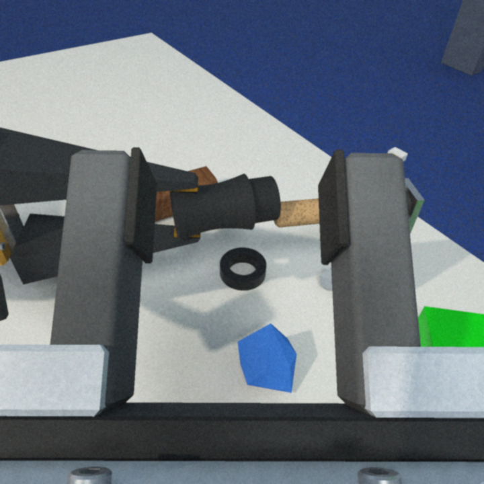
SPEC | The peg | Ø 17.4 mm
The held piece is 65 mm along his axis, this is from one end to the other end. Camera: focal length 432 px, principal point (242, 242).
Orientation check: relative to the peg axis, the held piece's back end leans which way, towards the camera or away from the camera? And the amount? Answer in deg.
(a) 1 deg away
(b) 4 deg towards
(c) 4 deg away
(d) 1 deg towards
b

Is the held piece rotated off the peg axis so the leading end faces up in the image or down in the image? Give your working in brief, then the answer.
Leading end at (273, 198)
50 mm back along its center line: (198, 209)
If it were straight, that would be at (197, 204)
The difference has a component of 4.9 px down in the image
At about 1.59 px/mm, that's 4.9 / 1.59 = 3.1 mm
Its back end leans asin(3.1 / 50) = 4° that way, so its leading end points up in the image
Final answer: Up
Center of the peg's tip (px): (274, 215)
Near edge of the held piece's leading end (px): (280, 196)
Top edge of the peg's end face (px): (274, 205)
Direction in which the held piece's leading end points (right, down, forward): [0.96, -0.16, 0.21]
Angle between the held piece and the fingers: 12 deg
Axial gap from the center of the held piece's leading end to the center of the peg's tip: 1.5 mm
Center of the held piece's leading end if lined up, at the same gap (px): (272, 215)
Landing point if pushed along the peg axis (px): (275, 197)
